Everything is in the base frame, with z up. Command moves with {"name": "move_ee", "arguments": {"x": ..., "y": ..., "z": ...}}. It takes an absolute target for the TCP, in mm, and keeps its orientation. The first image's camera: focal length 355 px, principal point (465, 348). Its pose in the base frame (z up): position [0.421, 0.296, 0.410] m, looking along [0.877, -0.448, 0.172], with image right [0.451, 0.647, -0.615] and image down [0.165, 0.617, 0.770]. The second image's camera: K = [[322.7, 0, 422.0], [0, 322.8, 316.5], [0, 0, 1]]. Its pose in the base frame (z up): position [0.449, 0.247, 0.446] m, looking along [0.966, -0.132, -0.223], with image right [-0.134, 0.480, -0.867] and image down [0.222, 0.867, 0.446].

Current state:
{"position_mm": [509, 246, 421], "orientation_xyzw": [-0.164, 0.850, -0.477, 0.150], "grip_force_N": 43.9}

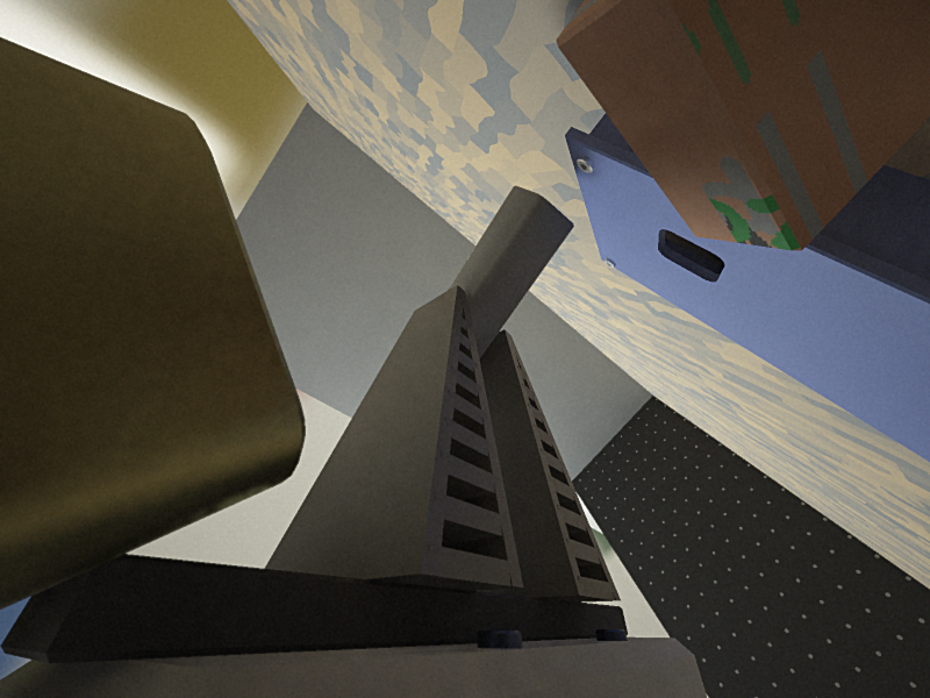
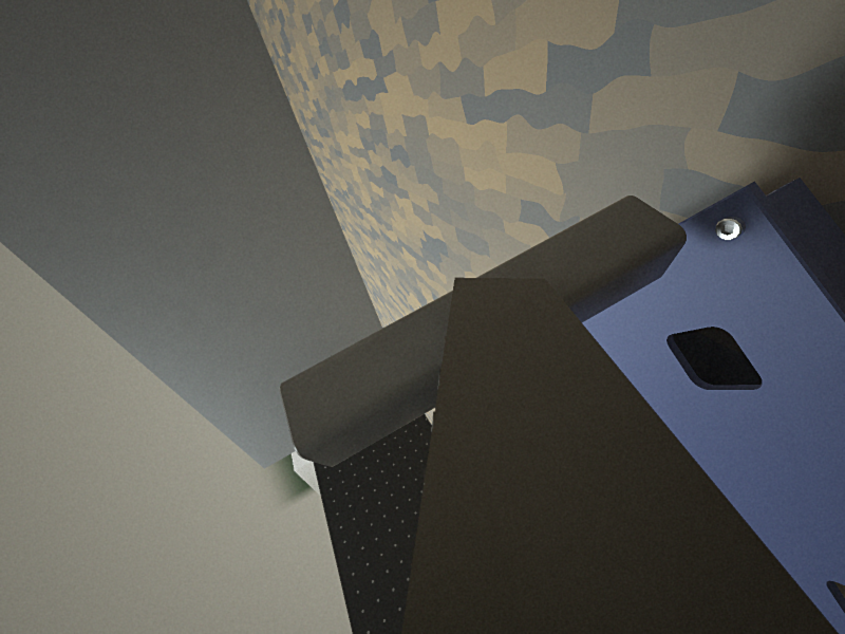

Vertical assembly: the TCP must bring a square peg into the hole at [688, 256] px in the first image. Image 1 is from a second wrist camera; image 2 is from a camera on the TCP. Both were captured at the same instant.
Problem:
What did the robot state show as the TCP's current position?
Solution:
[509, 246, 421]
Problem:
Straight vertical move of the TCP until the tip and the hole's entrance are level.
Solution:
{"name": "move_ee", "arguments": {"x": 509, "y": 246, "z": 411}}
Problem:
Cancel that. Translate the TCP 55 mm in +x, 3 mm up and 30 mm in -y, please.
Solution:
{"name": "move_ee", "arguments": {"x": 564, "y": 216, "z": 424}}
